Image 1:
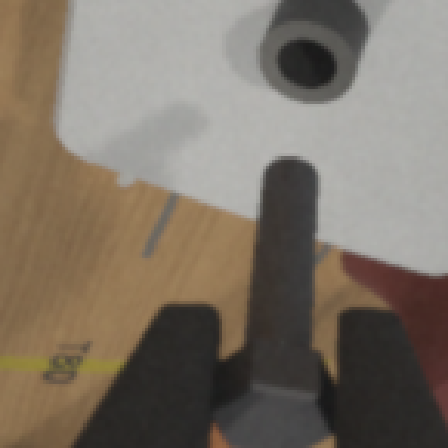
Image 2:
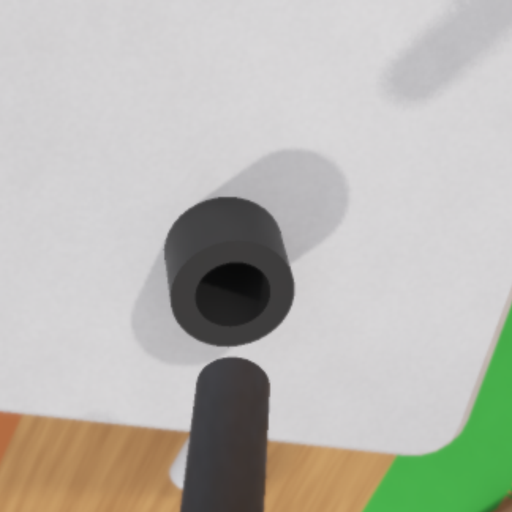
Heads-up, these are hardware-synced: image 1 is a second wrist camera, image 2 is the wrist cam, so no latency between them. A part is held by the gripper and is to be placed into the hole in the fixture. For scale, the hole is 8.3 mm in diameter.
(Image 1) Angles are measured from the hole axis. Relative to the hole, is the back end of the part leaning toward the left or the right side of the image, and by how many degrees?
Toward the right side, 9 degrees

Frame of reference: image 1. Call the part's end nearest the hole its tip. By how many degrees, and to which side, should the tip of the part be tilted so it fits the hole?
9° to the right

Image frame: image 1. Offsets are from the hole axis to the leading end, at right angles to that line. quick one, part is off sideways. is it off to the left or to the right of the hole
to the right

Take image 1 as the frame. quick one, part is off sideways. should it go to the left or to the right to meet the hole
to the left

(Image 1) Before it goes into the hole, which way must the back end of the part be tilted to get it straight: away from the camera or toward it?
The back end must be tilted 4° away from the camera.

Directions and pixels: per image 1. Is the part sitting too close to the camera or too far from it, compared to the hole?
Too far

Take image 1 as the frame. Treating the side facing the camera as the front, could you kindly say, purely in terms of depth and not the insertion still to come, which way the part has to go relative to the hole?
Toward the front
